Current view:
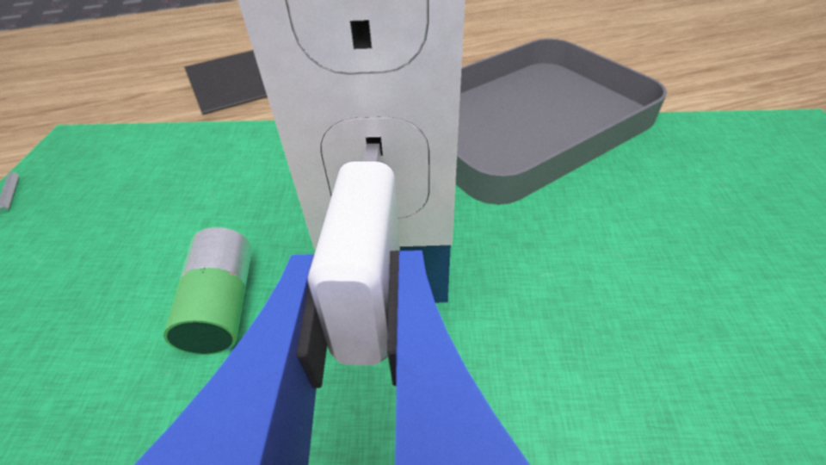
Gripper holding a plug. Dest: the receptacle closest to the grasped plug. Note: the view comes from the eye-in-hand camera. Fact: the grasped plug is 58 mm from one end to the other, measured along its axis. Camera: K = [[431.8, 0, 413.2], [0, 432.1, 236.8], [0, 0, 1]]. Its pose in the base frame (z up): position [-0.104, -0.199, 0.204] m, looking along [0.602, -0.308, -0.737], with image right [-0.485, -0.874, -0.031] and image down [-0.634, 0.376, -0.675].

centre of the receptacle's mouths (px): x=377, y=174
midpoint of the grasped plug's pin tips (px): x=377, y=180
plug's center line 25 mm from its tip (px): x=368, y=231
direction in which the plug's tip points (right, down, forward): [0.04, -0.69, 0.73]
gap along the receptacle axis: 1.2 mm
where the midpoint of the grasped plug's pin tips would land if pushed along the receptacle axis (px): x=377, y=178
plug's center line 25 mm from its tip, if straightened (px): x=373, y=235
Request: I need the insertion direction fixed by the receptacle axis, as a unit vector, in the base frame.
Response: [0.88, -0.47, 0.00]
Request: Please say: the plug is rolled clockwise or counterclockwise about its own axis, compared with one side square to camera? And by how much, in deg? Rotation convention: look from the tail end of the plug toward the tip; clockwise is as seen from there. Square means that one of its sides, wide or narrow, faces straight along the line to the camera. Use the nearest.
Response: 13 degrees counterclockwise
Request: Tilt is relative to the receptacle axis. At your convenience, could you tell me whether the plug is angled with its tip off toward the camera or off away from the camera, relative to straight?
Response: Away
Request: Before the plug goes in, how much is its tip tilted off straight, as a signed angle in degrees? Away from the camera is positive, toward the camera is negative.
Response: +4°
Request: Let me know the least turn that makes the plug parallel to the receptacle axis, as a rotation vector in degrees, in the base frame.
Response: [-2, -4, 3]
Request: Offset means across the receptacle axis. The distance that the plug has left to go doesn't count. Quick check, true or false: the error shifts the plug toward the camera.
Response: False
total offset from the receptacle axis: 1.6 mm
